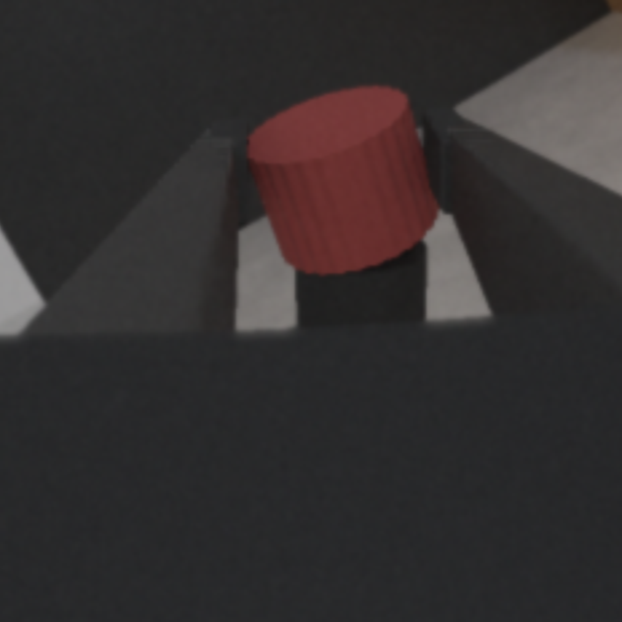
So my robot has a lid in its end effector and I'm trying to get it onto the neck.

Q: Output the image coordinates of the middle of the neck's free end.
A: (360, 246)

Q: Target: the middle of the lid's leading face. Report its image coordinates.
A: (359, 228)

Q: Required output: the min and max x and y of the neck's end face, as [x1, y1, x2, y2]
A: [296, 223, 424, 270]

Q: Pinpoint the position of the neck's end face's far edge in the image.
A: (360, 223)

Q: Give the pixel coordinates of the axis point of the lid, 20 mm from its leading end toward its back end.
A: (326, 127)

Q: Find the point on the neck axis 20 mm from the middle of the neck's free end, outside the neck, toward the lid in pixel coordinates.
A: (358, 139)

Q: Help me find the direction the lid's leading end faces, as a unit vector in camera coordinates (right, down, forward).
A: [0.32, 0.91, 0.27]

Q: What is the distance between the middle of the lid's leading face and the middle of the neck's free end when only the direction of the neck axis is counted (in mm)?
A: 4.5 mm

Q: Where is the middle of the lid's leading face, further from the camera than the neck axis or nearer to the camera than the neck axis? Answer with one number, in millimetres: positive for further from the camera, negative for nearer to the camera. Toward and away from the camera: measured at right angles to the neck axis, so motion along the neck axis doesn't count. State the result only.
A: -3.0

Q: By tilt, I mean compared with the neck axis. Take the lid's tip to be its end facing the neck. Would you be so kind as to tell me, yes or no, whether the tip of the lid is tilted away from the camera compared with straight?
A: Yes

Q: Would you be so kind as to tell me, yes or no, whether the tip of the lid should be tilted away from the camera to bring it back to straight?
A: No

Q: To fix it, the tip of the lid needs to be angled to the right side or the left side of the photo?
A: It needs to be angled to the left side.

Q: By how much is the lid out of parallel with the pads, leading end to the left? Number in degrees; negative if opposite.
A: -15.8

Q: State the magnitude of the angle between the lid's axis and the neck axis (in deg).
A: 16.7 degrees
